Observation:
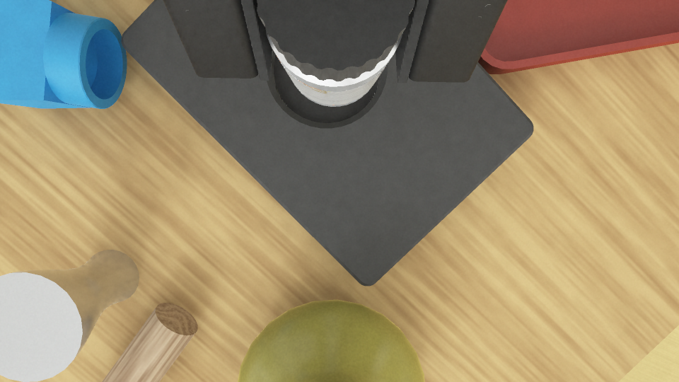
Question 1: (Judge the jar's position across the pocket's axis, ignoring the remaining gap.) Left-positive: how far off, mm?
-2 mm

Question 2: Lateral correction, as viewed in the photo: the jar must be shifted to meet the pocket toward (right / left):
Left

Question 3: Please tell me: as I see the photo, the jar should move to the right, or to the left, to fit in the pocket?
To the left
